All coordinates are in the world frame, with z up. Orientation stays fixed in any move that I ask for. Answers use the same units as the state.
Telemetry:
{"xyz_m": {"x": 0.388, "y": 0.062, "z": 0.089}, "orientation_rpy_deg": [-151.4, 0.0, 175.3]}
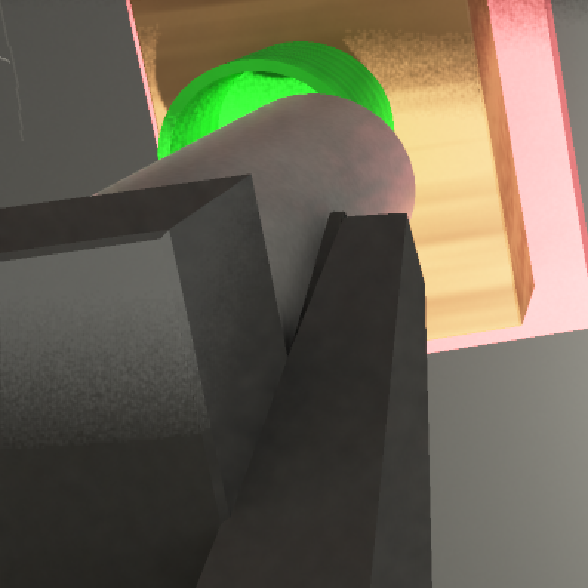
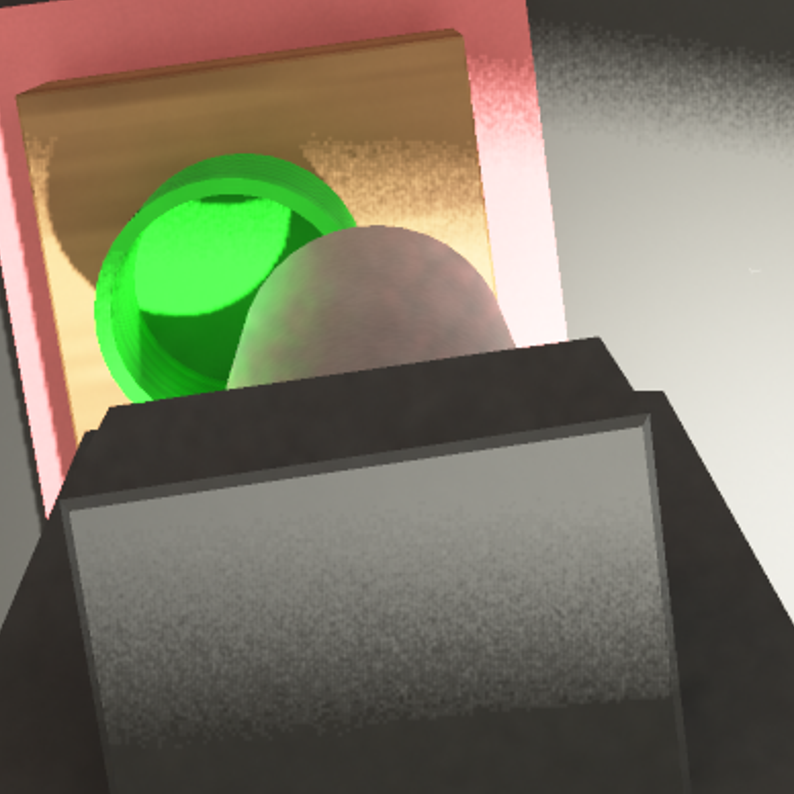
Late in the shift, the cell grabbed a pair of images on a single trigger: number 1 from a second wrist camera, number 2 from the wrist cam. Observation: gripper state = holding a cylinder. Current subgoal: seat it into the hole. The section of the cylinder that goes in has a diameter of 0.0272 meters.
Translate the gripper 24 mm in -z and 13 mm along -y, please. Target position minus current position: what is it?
{"x": 0.000, "y": -0.013, "z": -0.024}
